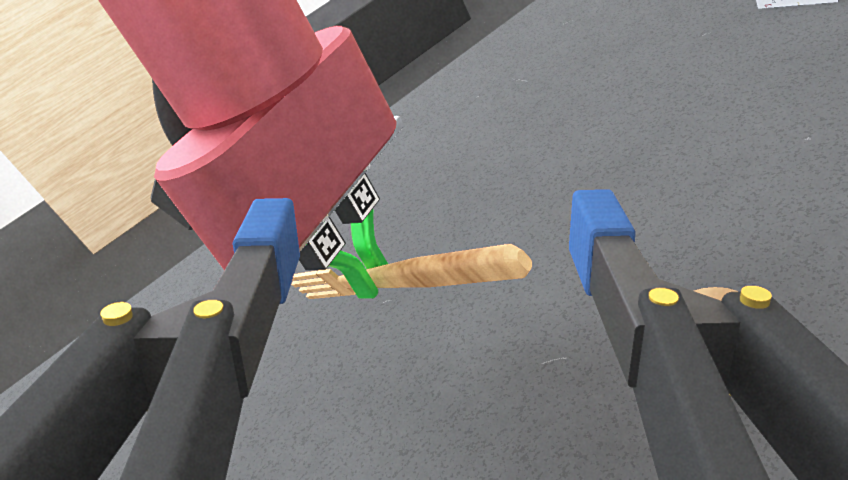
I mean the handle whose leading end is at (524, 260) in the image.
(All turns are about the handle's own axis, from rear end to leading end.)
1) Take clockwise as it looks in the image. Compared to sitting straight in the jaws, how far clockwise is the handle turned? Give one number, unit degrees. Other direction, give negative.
-10.6
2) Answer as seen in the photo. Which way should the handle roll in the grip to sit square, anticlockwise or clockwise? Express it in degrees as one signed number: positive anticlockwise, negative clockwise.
-10.6
